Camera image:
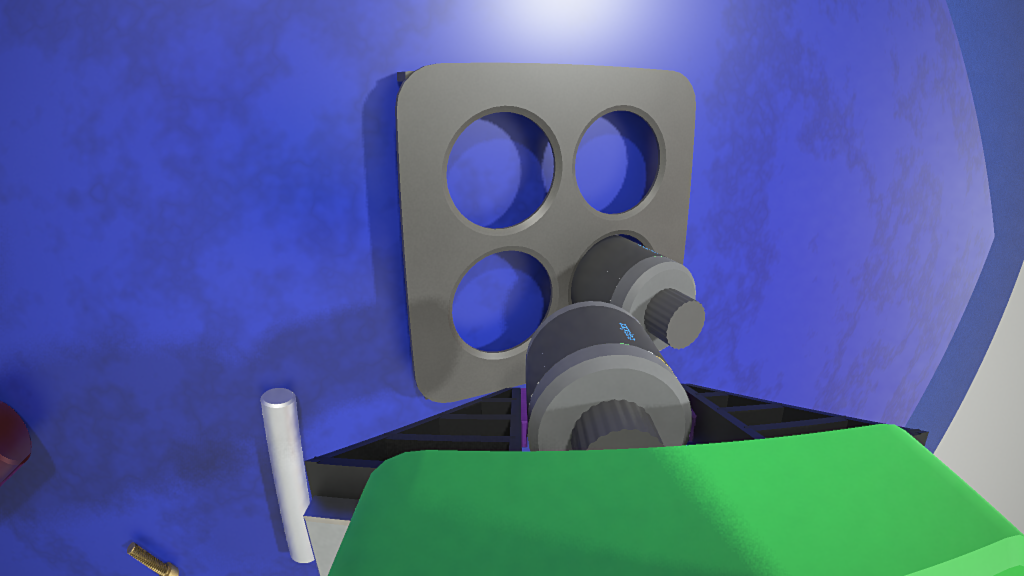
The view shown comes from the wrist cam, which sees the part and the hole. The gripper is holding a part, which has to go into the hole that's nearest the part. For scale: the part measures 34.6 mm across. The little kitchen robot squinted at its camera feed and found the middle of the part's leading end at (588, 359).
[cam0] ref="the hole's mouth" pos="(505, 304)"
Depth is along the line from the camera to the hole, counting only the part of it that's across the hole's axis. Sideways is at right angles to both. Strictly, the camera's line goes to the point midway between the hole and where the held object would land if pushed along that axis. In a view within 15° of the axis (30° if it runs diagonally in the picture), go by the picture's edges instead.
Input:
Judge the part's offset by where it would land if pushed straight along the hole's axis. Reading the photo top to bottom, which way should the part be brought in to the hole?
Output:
Toward the bottom

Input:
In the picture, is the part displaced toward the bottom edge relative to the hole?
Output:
No

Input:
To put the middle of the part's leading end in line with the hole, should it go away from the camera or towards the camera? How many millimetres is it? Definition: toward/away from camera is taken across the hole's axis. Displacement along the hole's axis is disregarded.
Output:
0.3 mm towards

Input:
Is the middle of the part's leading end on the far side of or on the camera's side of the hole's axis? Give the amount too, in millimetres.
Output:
0.3 mm to the far side

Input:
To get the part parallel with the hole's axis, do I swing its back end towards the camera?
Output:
no

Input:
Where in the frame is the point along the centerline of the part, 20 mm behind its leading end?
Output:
(598, 391)

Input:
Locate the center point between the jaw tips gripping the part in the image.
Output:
(599, 398)

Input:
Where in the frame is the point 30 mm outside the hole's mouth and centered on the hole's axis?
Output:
(547, 341)

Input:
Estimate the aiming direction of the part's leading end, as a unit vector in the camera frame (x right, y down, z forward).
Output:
[0.01, -0.23, 0.97]

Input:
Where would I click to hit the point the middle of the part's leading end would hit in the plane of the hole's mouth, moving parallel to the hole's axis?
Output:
(513, 297)
